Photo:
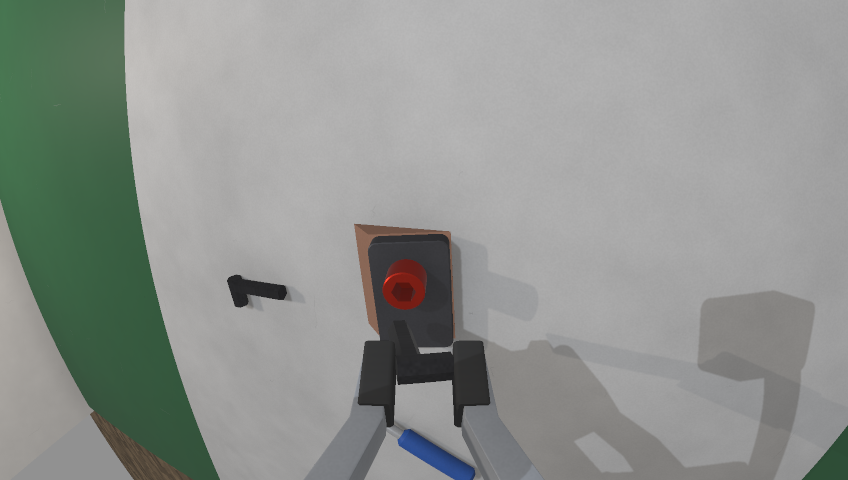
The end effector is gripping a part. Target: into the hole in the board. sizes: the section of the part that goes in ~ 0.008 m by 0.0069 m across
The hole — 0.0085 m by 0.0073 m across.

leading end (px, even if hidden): (399, 329)
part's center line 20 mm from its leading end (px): (406, 352)
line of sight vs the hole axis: 30.6°
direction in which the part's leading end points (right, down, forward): [-0.16, -0.14, 0.98]
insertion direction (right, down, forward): [0.07, -0.39, 0.92]
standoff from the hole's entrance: 4.1 mm
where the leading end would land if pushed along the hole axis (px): (400, 322)
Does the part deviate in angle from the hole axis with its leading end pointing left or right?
left
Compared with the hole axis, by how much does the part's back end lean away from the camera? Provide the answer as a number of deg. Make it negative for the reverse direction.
-17.2
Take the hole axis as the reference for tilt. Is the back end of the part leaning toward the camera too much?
Yes
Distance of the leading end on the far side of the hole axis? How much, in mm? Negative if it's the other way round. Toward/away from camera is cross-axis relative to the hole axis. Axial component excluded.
12.5
